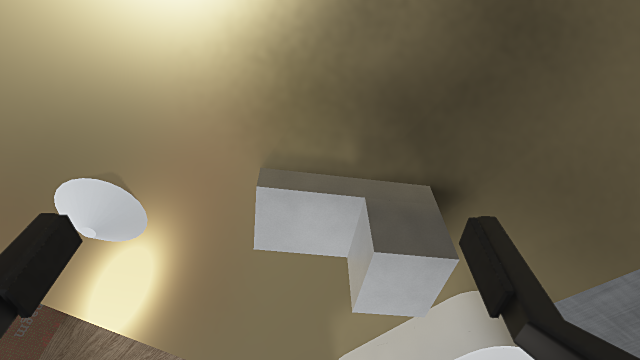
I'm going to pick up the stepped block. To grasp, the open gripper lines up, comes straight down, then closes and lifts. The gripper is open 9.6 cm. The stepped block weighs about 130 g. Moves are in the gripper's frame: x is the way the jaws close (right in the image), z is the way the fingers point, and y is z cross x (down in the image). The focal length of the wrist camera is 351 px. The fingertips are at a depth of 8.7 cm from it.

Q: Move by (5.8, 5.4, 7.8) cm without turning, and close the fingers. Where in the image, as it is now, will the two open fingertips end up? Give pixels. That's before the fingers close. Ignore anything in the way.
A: (312, 192) and (495, 193)

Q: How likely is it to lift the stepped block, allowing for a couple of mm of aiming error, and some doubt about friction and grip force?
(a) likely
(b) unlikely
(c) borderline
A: b

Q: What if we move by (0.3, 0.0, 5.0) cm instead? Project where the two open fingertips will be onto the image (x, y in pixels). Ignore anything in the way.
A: (159, 126) and (426, 130)
